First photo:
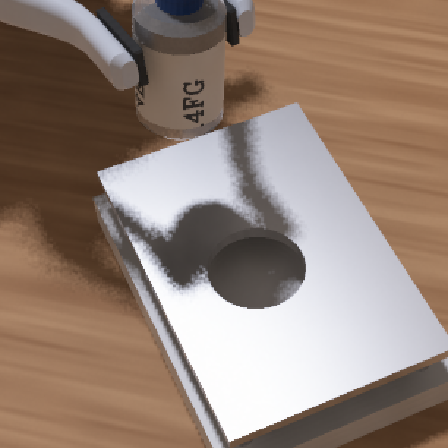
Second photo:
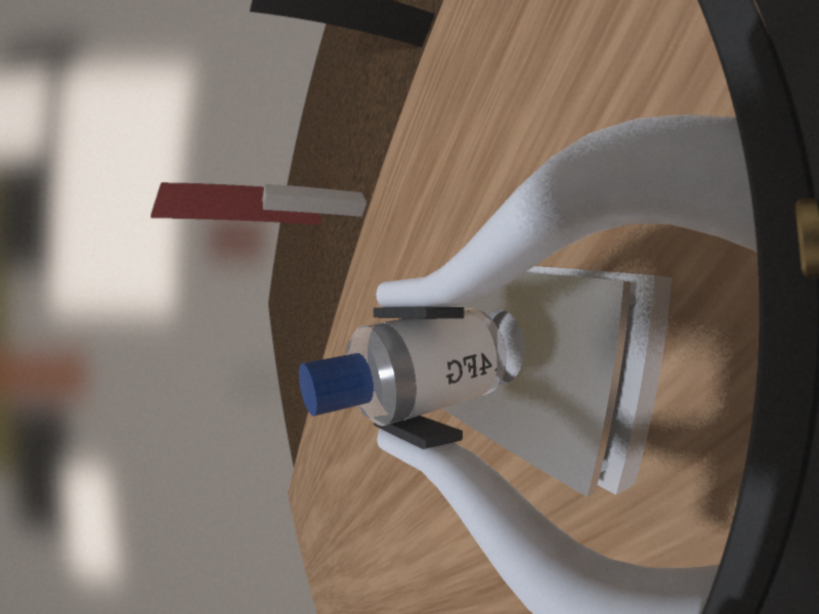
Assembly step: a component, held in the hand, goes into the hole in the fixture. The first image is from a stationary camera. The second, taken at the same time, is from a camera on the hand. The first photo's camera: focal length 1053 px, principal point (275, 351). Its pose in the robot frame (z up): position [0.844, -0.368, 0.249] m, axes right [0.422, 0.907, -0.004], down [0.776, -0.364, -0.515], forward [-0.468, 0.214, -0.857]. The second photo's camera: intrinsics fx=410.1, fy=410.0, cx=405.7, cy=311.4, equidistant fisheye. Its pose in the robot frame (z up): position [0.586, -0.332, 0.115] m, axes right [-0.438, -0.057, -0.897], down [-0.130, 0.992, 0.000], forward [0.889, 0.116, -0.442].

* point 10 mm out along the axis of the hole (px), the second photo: (476, 348)
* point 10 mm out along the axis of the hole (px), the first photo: (255, 244)

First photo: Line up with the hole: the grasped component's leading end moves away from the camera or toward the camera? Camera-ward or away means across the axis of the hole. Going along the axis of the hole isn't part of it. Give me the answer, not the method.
toward

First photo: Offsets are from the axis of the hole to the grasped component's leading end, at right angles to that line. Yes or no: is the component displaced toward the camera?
No
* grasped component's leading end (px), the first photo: (179, 116)
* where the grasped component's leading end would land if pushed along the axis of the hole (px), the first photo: (188, 195)
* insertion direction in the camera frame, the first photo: [0.00, 0.51, 0.86]
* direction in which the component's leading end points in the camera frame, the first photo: [-0.07, 0.62, 0.78]
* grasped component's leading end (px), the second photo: (481, 349)
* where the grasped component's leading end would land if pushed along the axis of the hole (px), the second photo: (564, 344)
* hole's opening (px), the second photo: (499, 346)
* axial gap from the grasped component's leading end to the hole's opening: 30.8 mm
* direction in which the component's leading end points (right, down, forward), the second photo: [0.85, -0.13, 0.50]
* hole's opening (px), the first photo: (256, 267)

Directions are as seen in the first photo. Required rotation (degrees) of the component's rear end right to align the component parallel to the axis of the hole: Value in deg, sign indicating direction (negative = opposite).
-5

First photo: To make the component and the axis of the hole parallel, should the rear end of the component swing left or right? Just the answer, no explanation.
left

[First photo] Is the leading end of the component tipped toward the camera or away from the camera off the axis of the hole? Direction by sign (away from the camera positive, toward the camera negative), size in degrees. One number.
-7

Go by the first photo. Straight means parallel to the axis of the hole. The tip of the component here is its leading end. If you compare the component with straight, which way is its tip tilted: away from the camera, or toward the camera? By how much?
Toward the camera, 7 degrees
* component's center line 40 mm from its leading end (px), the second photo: (328, 385)
